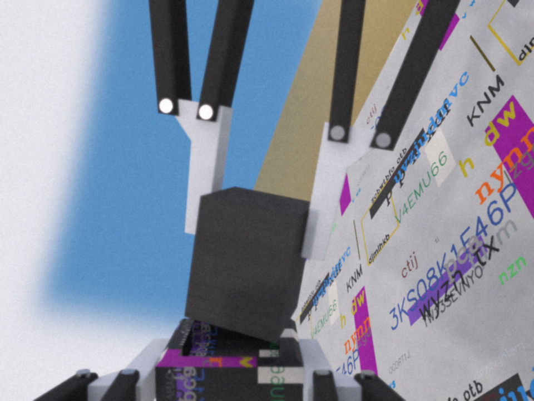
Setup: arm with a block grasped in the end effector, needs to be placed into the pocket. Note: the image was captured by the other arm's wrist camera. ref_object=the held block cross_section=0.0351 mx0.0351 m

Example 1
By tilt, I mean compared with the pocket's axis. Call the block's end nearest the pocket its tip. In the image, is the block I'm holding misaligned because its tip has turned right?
No

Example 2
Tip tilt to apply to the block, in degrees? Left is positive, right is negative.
-9°

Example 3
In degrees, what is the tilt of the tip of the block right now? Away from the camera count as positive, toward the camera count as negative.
+5°

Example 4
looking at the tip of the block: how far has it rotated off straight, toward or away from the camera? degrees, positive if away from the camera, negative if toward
+5°

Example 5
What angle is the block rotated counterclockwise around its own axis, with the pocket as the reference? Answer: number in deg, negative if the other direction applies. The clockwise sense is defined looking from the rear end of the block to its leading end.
-15

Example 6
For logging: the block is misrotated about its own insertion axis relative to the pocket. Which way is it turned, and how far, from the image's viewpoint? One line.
clockwise 15 degrees

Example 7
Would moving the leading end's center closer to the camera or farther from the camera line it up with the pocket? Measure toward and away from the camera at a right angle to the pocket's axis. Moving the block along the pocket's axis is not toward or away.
Farther

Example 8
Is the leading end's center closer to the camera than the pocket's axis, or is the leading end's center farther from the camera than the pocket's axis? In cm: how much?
Closer, 1.12 cm

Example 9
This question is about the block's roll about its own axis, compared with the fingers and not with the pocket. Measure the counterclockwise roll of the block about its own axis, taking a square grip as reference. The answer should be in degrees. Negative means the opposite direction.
-4

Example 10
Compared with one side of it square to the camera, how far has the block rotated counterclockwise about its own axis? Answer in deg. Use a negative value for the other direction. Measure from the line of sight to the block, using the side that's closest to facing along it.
-15
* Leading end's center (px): (244, 311)
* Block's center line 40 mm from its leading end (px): (260, 212)
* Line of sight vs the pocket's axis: 68 degrees
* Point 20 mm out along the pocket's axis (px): (232, 289)
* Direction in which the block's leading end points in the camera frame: [-0.16, 0.97, 0.17]
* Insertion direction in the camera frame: [0.00, 1.00, 0.09]
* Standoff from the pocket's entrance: 1.43 cm
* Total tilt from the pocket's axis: 10 degrees
